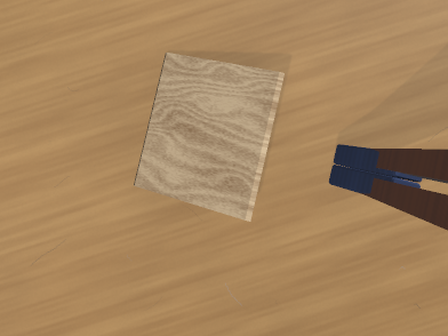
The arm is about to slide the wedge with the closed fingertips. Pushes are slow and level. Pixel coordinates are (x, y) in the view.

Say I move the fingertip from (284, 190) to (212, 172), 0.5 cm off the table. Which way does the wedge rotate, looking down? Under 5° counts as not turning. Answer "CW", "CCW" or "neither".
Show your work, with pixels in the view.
In the view, it goes mostly left.
The center of mass is at (216, 134).
The push's line passes below the center of mass.
Pushing left, below the center of mass, turns it clockwise.
Answer: CW
